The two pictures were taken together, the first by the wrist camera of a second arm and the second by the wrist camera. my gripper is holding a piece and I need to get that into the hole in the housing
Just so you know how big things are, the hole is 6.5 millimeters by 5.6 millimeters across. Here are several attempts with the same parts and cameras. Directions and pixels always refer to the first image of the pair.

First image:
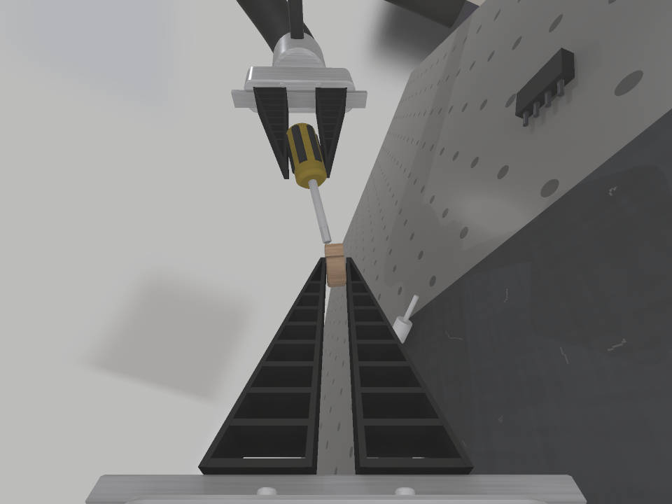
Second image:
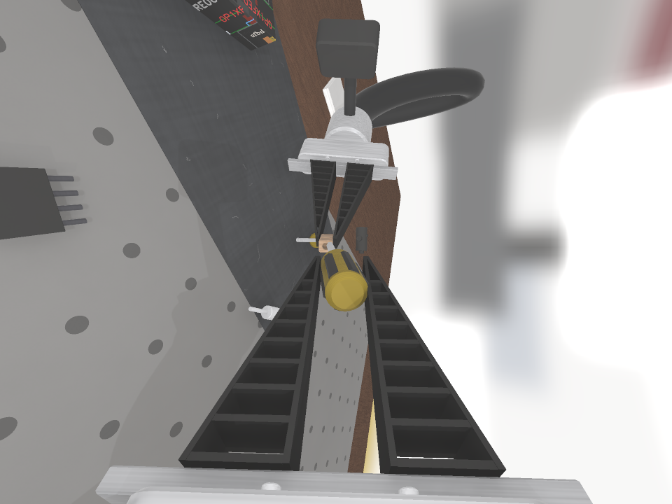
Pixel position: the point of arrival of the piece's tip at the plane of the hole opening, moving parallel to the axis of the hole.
[327, 245]
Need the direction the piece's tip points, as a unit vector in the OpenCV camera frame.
[0.24, 0.92, -0.32]

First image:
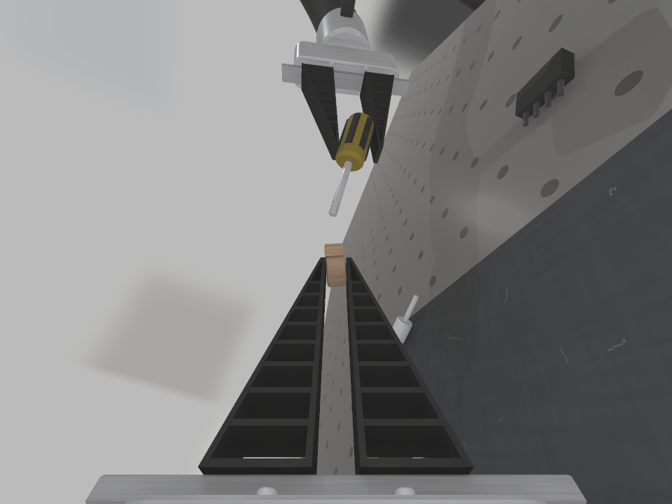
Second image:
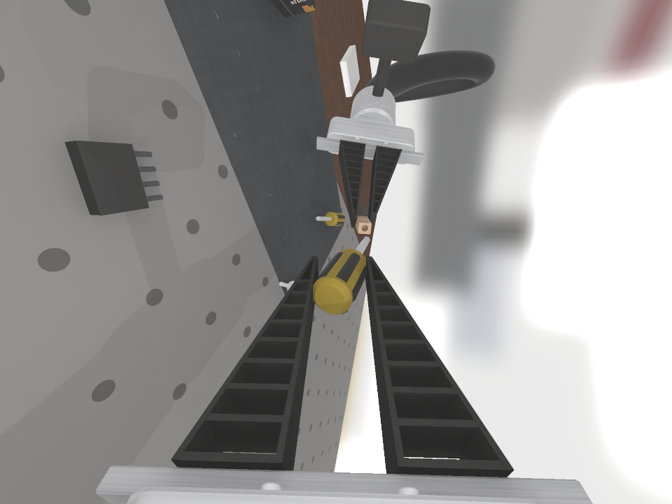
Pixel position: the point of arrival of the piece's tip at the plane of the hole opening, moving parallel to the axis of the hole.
[335, 247]
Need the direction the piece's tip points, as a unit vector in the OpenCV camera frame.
[-0.25, 0.89, -0.39]

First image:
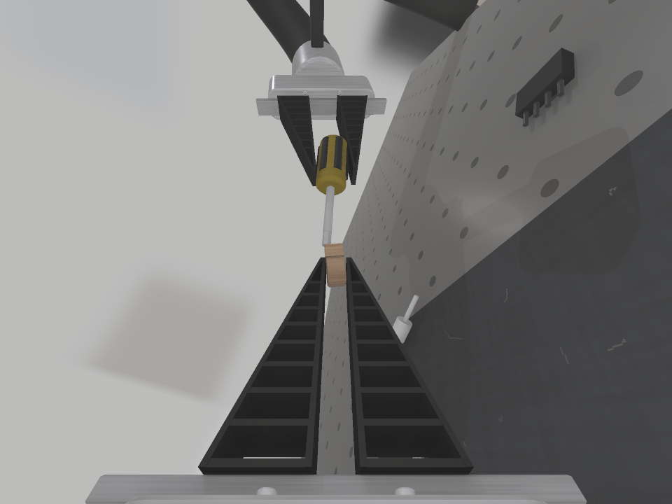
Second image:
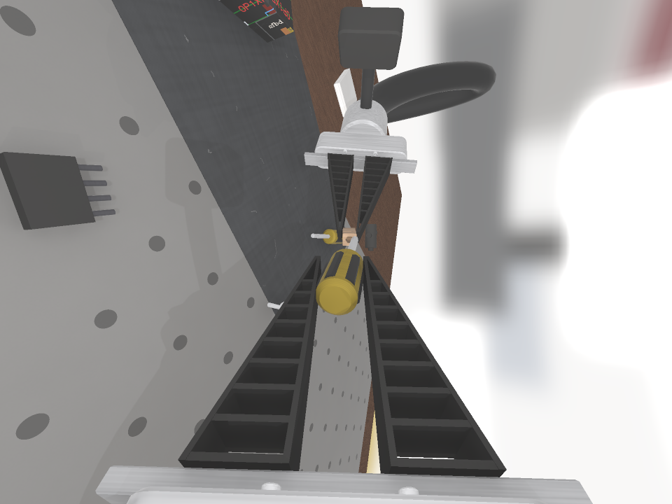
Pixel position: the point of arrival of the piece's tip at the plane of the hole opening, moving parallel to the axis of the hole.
[326, 246]
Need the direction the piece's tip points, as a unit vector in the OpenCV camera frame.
[-0.05, 0.90, -0.44]

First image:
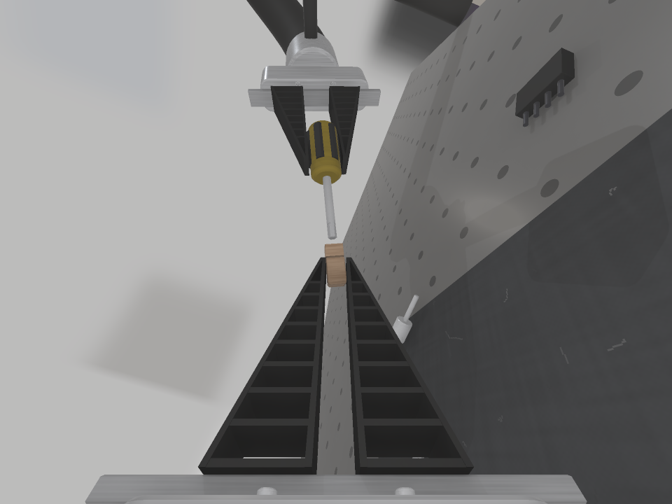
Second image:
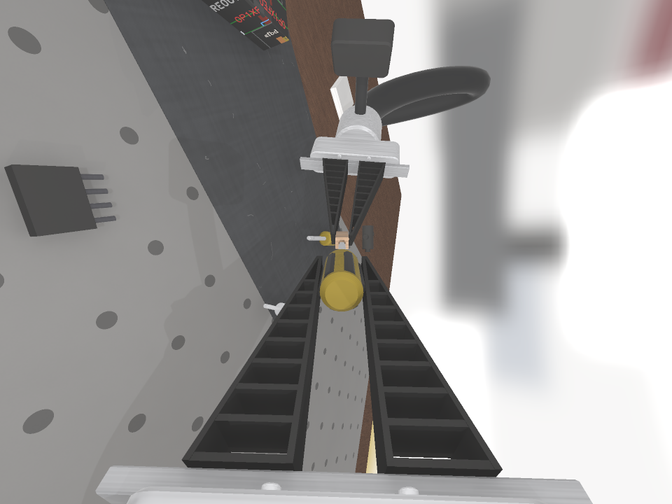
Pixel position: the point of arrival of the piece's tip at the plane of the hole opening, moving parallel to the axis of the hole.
[333, 246]
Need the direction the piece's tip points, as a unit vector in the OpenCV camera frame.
[0.09, 0.93, -0.34]

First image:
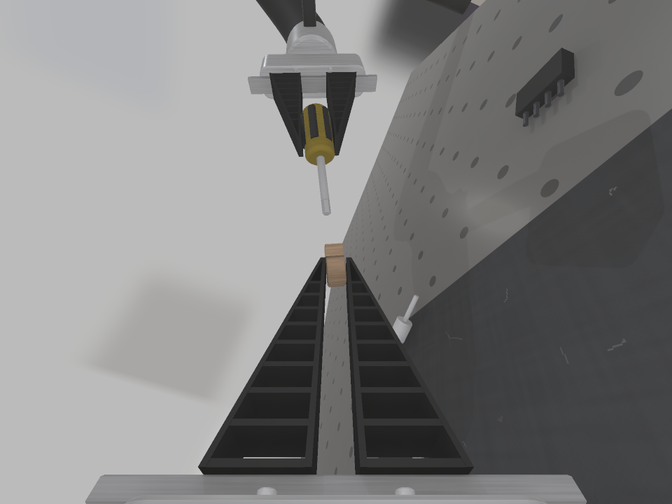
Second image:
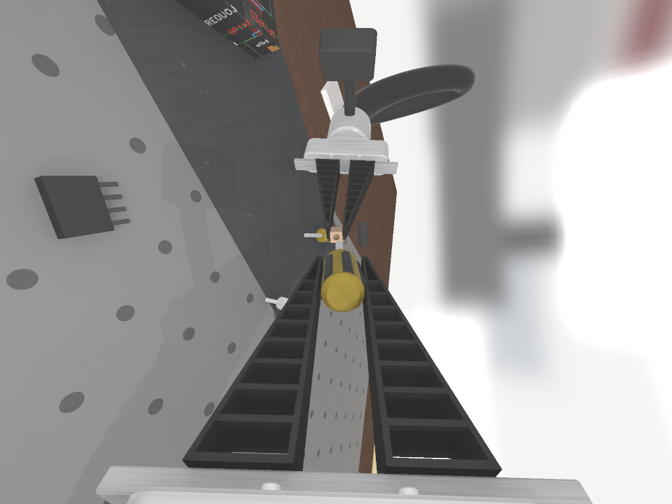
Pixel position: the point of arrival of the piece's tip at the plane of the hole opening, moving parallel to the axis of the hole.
[329, 246]
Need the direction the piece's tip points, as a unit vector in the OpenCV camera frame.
[0.11, 0.93, -0.35]
